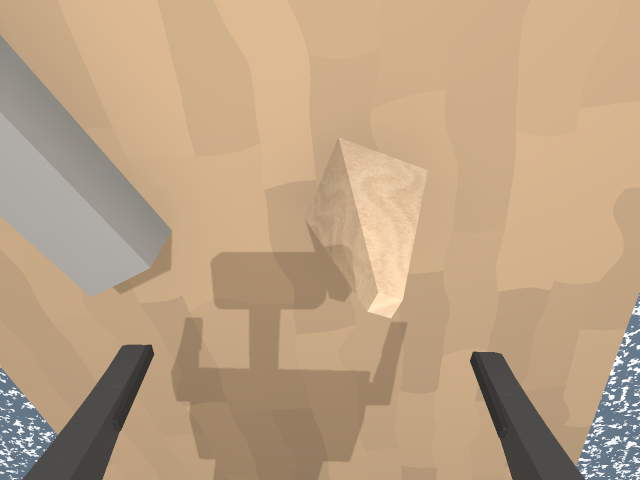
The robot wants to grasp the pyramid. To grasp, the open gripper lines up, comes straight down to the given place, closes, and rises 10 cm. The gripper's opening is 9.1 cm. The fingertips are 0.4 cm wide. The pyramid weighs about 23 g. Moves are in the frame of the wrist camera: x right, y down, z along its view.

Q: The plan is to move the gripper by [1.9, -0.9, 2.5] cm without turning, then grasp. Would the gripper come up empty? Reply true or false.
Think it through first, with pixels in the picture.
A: Open fingertips: [237, 303] and [499, 309]
Their height above the table: 4.4 cm
Way in: clear.
Between the pads: nothing. They close 0.8 cm to the side of it.
Answer: true

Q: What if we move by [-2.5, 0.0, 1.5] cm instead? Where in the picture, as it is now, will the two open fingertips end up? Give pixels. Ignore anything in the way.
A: [93, 336] and [375, 342]

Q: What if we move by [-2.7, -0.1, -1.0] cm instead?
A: [35, 354] and [383, 361]
